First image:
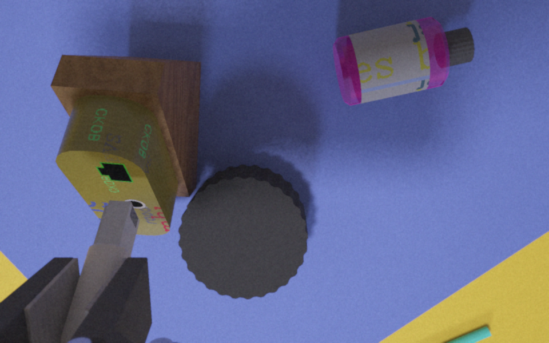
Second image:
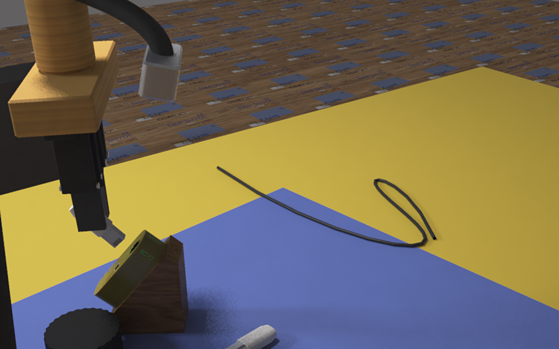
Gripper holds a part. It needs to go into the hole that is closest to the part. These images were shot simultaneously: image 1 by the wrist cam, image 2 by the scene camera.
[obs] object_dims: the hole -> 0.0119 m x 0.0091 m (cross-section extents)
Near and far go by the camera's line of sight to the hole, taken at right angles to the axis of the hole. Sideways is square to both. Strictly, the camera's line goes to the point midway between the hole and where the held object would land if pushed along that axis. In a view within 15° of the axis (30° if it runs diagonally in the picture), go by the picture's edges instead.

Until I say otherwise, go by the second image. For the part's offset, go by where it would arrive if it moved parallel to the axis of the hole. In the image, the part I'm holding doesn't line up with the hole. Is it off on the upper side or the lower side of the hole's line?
lower

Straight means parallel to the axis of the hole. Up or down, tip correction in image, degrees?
Up 5°

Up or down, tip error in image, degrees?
Down 5°

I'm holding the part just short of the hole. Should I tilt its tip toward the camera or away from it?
Toward the camera.

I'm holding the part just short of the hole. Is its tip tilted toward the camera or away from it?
Away from the camera.

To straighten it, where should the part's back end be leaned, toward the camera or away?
It should be leaned away from the camera.

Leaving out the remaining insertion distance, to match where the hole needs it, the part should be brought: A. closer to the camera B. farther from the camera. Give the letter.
B

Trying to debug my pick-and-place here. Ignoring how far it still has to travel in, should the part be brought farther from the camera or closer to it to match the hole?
Farther

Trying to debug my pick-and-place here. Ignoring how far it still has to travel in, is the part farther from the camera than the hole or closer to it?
Closer
